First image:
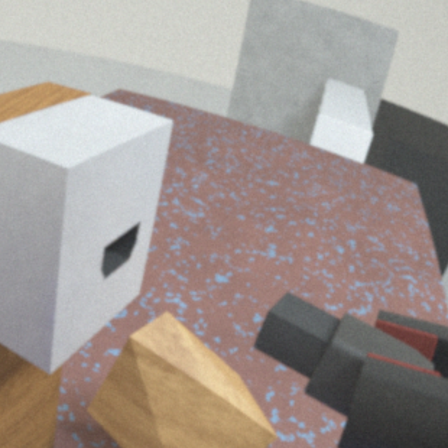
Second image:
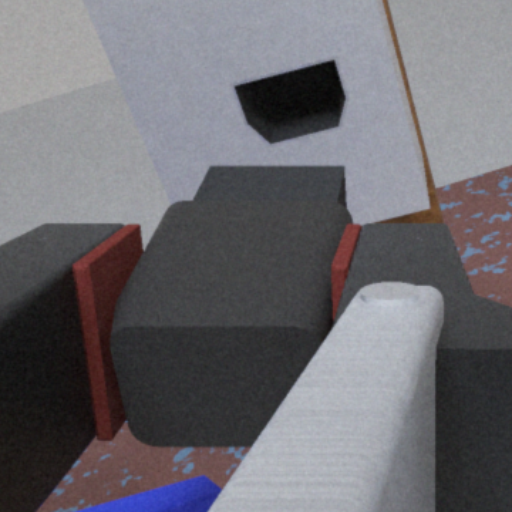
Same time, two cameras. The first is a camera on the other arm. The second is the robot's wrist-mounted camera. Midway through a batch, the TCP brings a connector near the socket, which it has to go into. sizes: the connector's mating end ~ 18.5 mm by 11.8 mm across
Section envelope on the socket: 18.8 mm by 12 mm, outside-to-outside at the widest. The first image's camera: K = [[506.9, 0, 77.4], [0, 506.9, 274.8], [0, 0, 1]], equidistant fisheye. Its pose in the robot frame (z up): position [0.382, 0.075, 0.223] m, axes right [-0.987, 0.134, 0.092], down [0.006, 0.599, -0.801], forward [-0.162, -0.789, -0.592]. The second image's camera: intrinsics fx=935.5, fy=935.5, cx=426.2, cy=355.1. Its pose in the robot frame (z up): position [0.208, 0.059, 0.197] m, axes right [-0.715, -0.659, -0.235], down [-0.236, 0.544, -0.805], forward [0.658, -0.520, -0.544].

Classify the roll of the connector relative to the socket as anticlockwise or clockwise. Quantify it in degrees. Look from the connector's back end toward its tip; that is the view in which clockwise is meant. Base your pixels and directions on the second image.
Clockwise, 13 deg
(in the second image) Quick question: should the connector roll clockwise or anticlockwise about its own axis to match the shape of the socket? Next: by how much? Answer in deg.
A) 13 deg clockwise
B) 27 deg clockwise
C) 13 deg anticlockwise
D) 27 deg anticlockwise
C
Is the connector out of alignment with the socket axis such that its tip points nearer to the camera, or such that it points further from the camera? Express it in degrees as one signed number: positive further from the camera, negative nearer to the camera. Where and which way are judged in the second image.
-2
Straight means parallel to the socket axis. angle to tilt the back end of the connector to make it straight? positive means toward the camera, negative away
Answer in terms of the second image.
+2°
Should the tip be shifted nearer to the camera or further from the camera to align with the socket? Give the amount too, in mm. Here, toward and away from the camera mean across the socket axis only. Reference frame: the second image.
Further, 1 mm
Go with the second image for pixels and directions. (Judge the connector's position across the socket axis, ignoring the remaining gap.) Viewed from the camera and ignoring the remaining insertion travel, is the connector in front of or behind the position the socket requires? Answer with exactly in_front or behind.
in_front
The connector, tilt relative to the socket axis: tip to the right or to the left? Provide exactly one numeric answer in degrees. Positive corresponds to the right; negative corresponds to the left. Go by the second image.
3
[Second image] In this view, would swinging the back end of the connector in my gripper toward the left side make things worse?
Yes
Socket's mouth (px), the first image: (120, 251)
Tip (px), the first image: (269, 320)
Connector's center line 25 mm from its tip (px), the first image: (354, 366)
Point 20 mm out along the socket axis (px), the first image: (183, 281)
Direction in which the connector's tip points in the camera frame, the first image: [-0.76, -0.44, 0.48]
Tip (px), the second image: (281, 204)
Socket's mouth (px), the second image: (294, 104)
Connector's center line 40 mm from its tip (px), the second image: (230, 365)
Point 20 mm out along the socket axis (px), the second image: (287, 144)
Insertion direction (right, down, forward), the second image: [-0.06, -0.55, 0.83]
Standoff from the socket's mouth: 45 mm
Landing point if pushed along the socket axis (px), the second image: (298, 102)
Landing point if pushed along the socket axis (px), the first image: (122, 249)
